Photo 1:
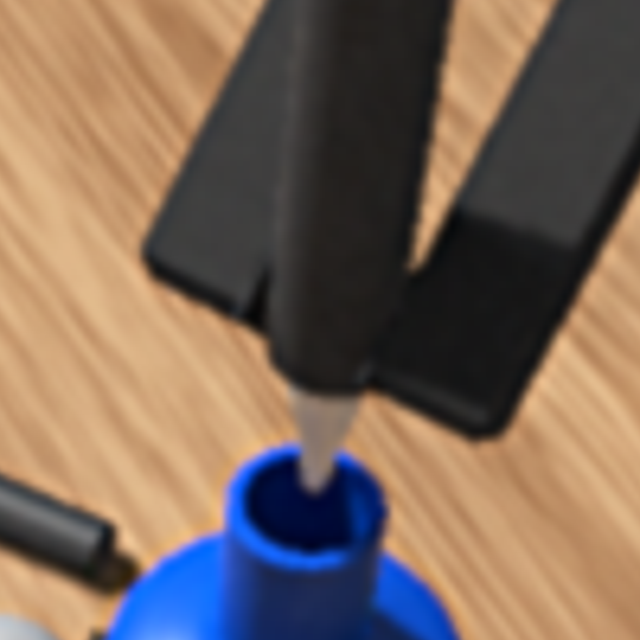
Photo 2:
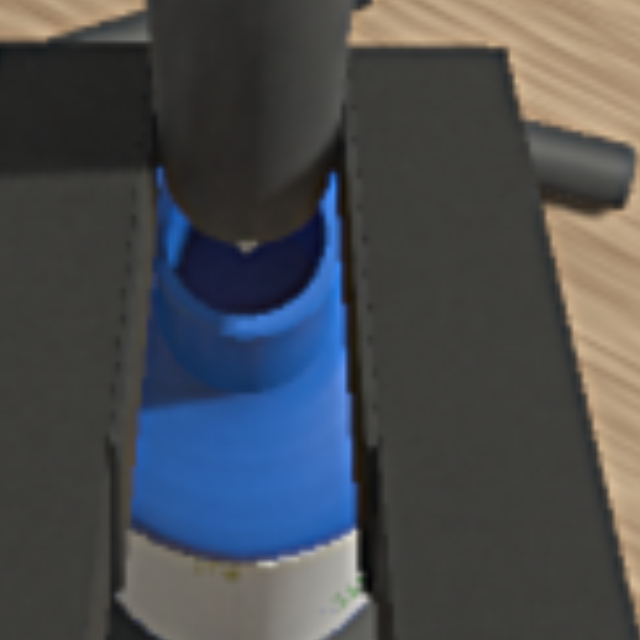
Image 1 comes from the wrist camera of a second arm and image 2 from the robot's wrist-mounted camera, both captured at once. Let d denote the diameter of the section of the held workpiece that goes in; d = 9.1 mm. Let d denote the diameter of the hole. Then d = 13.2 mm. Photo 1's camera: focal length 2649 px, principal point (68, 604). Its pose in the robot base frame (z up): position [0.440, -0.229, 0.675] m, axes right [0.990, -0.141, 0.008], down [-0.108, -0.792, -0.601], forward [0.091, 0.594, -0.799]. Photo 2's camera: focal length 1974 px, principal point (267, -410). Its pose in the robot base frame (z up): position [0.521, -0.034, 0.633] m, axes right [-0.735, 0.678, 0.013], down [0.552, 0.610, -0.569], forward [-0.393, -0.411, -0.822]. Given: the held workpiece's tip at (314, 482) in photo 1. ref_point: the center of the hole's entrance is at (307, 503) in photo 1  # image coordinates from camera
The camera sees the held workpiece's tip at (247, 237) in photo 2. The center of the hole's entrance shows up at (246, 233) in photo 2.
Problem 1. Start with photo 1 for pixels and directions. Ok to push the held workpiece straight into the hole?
Yes. It's lined up and straight, so slide it straight in.
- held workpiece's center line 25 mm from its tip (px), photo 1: (337, 306)
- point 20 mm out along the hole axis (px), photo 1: (325, 367)
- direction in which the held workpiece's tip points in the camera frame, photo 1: [-0.01, 0.60, 0.80]
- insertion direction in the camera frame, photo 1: [-0.01, 0.60, 0.80]
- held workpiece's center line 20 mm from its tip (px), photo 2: (248, 153)
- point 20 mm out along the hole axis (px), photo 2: (247, 150)
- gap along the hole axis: 2 mm
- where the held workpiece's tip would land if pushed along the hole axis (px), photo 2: (247, 246)
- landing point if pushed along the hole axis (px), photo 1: (312, 496)

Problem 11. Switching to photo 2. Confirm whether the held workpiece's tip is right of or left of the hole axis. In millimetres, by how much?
0 mm
